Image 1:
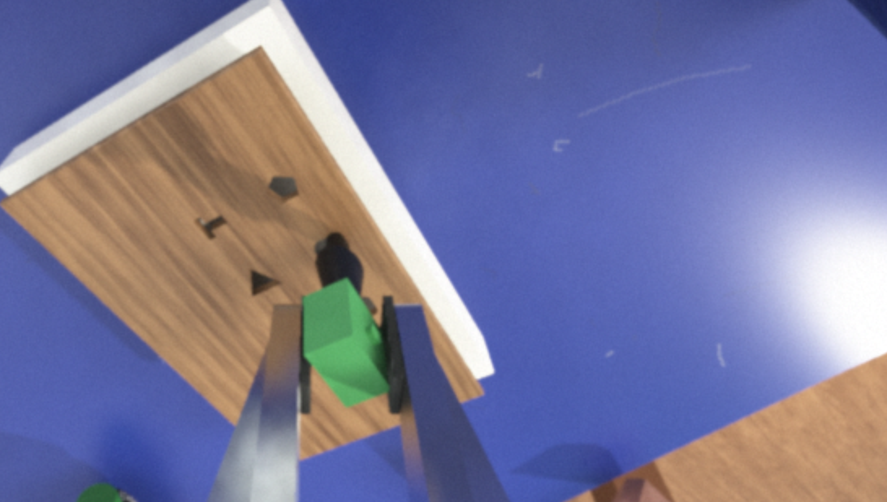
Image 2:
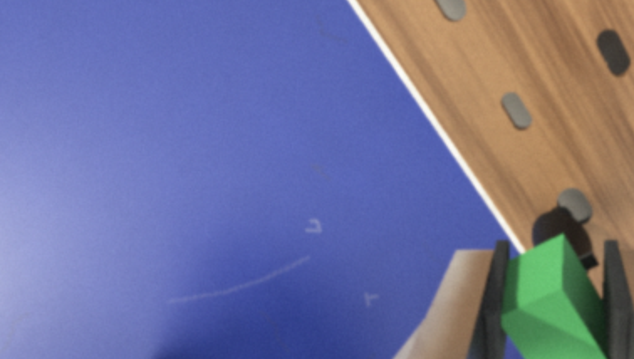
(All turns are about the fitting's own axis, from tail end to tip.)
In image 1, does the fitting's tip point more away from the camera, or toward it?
Away
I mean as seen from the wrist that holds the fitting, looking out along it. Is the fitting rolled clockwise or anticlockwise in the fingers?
Anticlockwise
